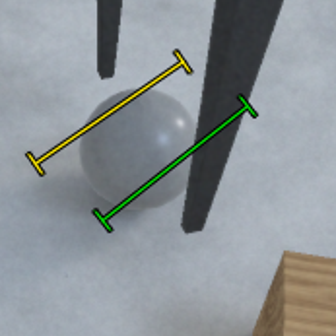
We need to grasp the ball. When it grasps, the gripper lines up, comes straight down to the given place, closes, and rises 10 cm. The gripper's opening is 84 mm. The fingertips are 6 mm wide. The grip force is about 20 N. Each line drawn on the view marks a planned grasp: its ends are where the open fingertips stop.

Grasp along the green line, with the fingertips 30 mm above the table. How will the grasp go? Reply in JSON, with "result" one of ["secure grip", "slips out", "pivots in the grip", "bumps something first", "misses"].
{"result": "slips out"}
